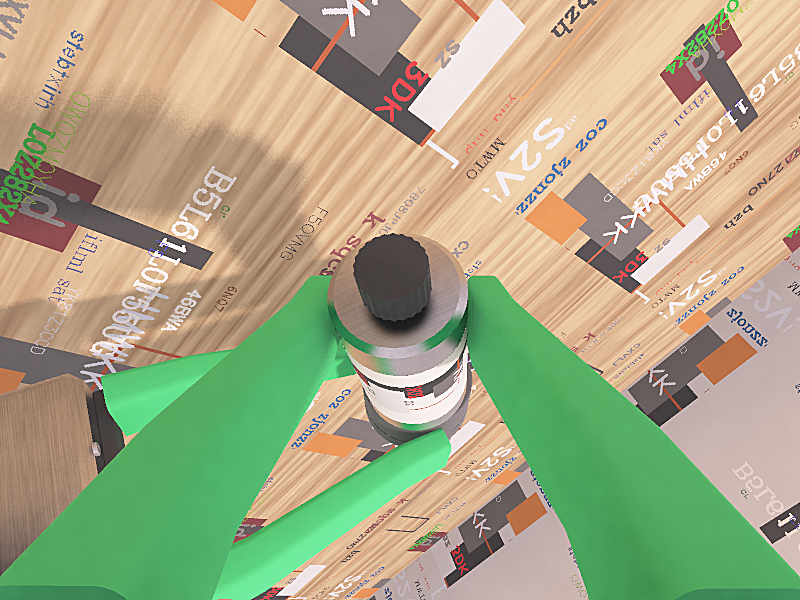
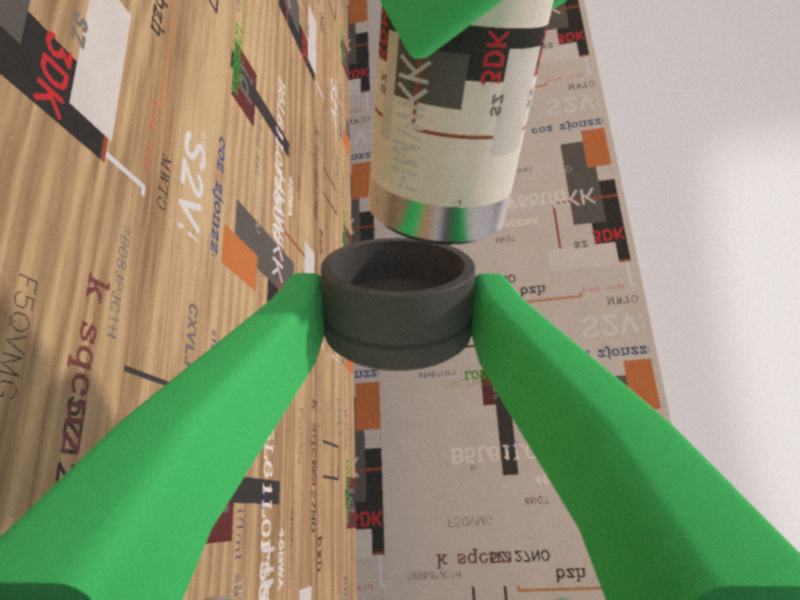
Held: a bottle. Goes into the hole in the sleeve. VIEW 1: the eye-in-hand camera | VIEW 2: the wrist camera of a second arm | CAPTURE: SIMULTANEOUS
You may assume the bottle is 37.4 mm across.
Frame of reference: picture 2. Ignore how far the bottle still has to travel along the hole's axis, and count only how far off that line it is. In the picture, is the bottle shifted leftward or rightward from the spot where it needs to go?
It's shifted rightward.
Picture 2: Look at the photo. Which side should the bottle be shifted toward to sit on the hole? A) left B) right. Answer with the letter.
A
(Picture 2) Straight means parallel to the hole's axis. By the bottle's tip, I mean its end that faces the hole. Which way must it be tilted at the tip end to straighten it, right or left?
right
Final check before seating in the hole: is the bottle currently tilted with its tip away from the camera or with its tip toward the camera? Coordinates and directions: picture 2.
It is tilted with its tip 8° away from the camera.
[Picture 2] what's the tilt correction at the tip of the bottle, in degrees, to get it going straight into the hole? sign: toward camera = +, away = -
+8°
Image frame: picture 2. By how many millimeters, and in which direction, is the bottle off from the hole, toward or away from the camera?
5.1 mm toward the camera
